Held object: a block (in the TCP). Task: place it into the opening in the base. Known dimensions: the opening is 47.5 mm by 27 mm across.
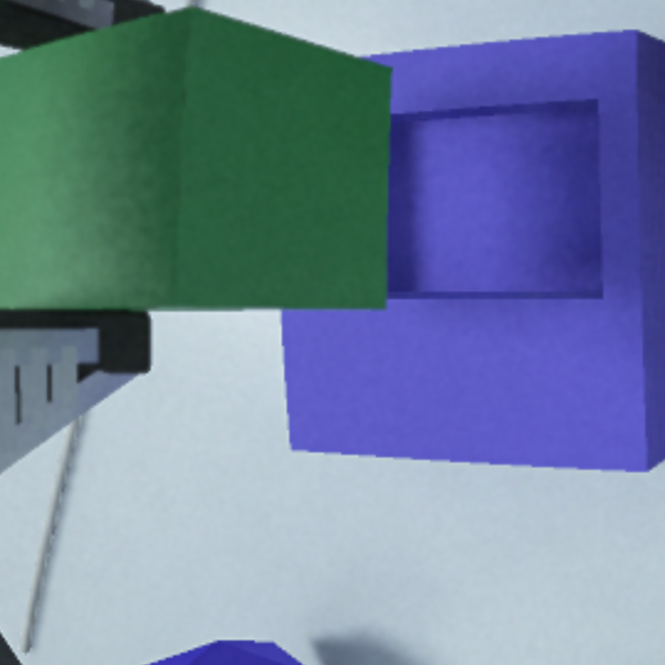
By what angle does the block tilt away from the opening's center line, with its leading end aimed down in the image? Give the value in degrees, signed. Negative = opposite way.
5.7
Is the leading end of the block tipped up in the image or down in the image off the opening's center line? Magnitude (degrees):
Down, 5.7 deg
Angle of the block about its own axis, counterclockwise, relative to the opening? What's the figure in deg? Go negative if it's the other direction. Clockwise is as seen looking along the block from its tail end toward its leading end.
0.6
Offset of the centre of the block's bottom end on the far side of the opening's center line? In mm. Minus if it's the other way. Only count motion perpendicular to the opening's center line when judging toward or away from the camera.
9.5
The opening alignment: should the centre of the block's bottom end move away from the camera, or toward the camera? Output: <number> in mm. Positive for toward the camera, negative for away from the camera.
9.5
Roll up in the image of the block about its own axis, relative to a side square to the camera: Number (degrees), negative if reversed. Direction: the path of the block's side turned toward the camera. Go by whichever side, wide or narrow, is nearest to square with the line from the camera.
8.3
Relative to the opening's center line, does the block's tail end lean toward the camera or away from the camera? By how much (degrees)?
Away, 5.2 deg
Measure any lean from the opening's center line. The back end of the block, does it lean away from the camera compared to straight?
Yes
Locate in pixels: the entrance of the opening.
(446, 204)
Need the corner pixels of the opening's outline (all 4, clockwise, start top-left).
(310, 121), (598, 98), (603, 299), (315, 299)
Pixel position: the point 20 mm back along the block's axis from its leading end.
(108, 184)
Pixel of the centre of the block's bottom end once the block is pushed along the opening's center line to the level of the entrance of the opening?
(389, 197)
